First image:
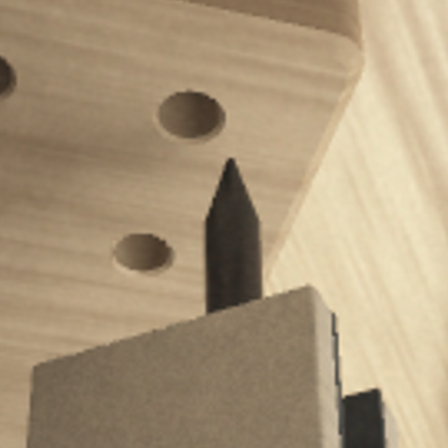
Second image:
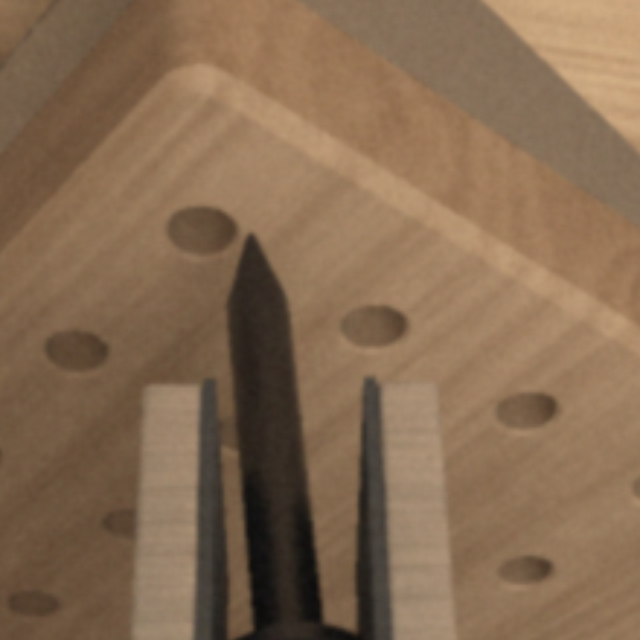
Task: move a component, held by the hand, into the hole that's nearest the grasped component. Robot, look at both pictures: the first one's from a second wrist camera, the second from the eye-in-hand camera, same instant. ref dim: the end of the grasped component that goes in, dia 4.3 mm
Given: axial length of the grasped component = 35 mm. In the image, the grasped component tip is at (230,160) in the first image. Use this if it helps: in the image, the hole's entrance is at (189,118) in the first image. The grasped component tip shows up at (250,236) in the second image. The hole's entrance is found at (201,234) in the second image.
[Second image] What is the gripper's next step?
Tilt the component's tail end 4 deg left, pivoting on its tip. Shift the component 3.5 mm left and 2.1 mm away from the camera. Then slide it straight in.
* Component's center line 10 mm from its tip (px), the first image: (233,262)
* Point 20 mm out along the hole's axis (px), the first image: (188,316)
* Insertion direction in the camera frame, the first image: [0.00, -0.82, 0.57]
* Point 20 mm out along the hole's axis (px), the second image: (195,455)
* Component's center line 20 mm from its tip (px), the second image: (273,466)
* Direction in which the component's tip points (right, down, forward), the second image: [-0.07, -0.83, 0.55]
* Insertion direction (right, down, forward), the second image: [0.00, -0.82, 0.57]
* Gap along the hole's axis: 2.1 mm
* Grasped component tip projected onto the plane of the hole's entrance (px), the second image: (250,214)
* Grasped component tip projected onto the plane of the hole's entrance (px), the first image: (230,141)

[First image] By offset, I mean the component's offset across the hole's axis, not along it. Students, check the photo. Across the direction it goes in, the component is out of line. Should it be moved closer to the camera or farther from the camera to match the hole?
Closer

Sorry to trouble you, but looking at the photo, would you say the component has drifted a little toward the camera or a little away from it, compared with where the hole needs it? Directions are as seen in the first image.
away

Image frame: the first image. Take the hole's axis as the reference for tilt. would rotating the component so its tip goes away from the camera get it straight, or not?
yes

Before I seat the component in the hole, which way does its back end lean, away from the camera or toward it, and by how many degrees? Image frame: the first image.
Away from the camera, by 5 degrees.

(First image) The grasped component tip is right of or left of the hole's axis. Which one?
Right

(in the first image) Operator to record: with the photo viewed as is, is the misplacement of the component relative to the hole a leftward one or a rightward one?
Rightward
